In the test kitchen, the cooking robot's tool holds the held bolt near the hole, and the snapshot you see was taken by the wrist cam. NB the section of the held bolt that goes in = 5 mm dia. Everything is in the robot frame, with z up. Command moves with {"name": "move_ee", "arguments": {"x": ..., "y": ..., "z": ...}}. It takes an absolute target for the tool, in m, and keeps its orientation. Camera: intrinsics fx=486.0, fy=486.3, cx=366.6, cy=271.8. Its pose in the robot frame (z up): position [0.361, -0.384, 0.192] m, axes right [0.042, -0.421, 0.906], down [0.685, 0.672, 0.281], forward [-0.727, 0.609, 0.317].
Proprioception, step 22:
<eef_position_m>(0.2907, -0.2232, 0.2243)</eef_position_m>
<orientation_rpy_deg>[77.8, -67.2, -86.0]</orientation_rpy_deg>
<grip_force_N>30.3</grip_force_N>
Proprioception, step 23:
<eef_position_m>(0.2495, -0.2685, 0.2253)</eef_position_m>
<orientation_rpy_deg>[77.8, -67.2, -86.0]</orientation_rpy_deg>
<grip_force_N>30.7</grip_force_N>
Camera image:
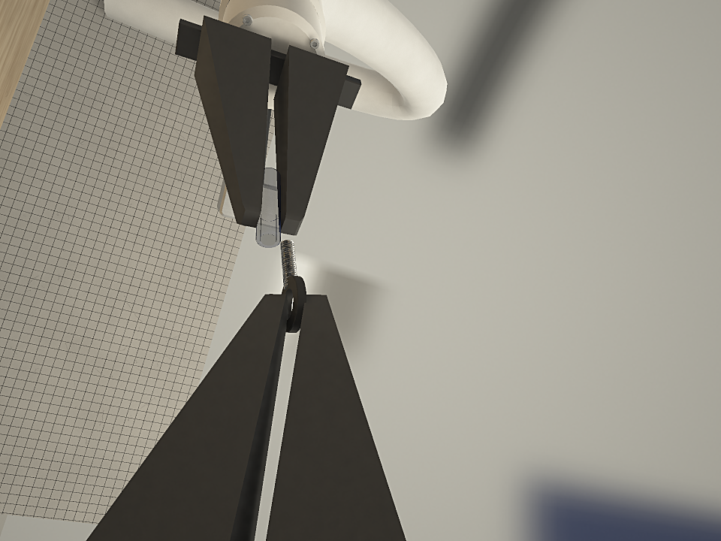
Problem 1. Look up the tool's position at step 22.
(0.2907, -0.2232, 0.2243)
